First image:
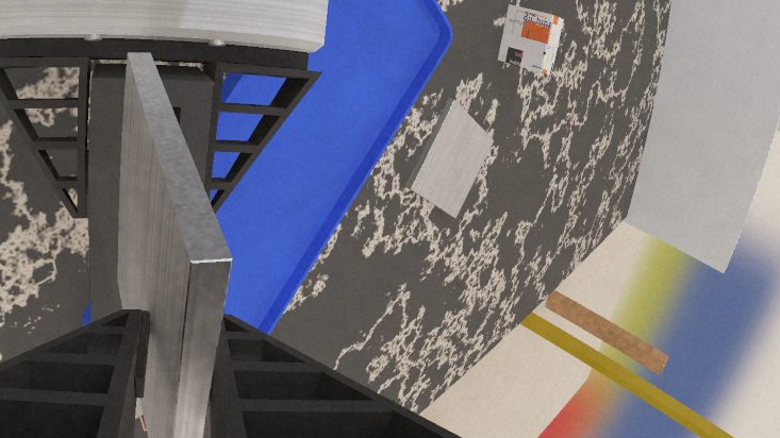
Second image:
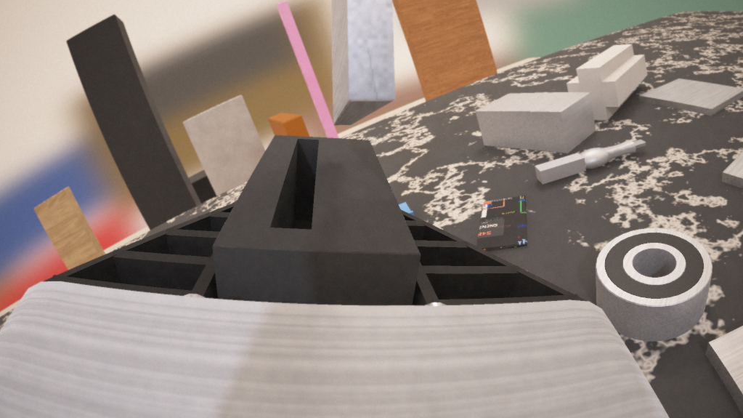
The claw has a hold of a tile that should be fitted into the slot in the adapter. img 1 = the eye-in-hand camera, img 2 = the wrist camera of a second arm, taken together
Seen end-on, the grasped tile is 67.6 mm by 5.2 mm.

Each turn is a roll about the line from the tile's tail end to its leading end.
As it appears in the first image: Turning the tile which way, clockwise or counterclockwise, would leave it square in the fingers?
Counterclockwise
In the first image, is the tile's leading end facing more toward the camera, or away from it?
Away
